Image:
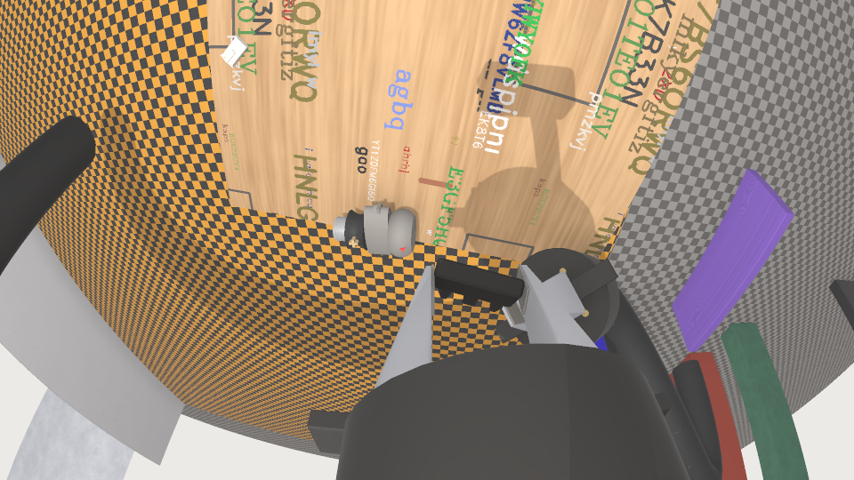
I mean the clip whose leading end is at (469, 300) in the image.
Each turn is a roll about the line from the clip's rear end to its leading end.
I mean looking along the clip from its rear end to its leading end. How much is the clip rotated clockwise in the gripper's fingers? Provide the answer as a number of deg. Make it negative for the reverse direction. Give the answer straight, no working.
16

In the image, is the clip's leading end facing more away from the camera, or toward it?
away
